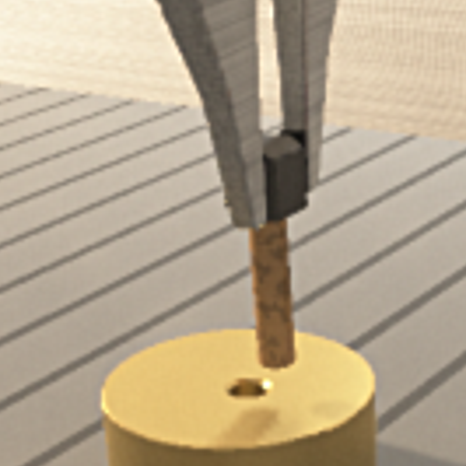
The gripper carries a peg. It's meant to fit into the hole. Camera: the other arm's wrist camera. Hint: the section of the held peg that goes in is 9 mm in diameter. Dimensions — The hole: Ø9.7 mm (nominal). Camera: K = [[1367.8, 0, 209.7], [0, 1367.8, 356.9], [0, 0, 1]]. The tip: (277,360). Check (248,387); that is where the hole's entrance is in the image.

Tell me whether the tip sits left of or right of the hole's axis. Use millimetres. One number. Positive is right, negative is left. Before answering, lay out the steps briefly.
Tip at (277,360), hole at (248,387)
Gap along the axis ≈ 8.8 mm
Pushed straight in, it lands at (278,393)
Its miss has a component of 30.3 px right
Scale that way ≈ 4.13 px/mm
Offset = 30.3 / 4.13 = 7.3 mm
So: 7.3

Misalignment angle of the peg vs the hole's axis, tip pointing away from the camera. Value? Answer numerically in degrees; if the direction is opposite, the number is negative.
2

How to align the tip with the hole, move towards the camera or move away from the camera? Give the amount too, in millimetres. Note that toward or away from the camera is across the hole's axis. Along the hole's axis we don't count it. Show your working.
Tip at (277,360), hole at (248,387)
Gap along the axis ≈ 8.8 mm
Pushed straight in, it lands at (278,393)
Its miss has a component of 7.3 px towards the camera
Scale that way ≈ 1.81 px/mm
Offset = 7.3 / 1.81 = 4.0 mm
So: 4.0 mm away
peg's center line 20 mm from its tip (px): (271,283)
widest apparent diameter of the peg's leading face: 37 px
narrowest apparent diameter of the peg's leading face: 17 px
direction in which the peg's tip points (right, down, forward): [0.08, 0.89, 0.45]
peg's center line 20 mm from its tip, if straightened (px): (273,282)
